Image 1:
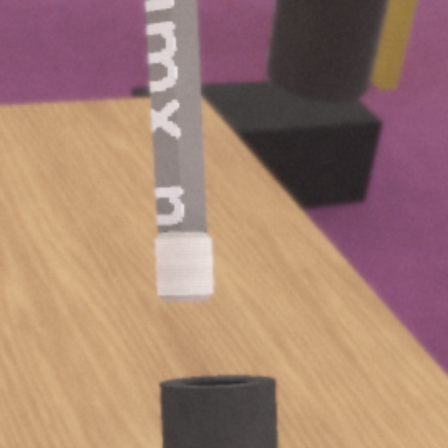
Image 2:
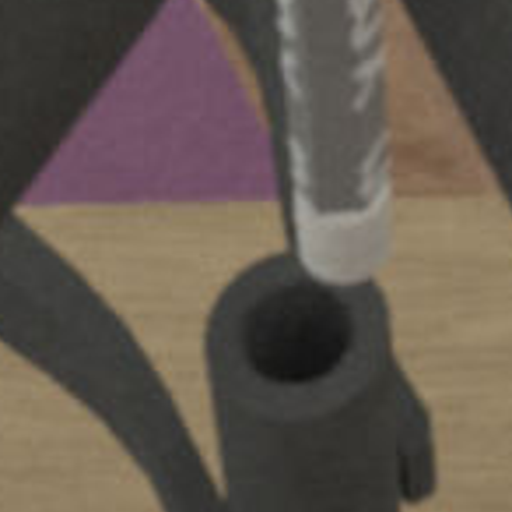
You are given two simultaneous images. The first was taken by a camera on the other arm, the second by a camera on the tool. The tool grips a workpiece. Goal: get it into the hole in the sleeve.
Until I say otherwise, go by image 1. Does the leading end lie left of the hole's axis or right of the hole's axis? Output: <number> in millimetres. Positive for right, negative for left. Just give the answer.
-4

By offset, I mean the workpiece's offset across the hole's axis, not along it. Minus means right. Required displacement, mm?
-4 mm

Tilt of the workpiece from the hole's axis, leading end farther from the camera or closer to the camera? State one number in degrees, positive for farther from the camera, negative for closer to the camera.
0.1

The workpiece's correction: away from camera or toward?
Toward the camera.
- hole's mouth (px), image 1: (218,381)
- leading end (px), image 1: (186,301)
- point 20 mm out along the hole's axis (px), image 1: (212,240)
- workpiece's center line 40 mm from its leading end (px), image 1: (171,9)
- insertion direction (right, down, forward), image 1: [0.02, 0.99, 0.16]
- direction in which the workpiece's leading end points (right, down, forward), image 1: [0.03, 0.99, 0.16]
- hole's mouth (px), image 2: (297,330)
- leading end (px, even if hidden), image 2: (346,249)
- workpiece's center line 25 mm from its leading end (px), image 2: (333,56)
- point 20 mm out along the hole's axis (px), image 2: (283,189)
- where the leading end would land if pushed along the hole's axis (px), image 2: (352,328)
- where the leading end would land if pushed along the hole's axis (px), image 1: (189,380)
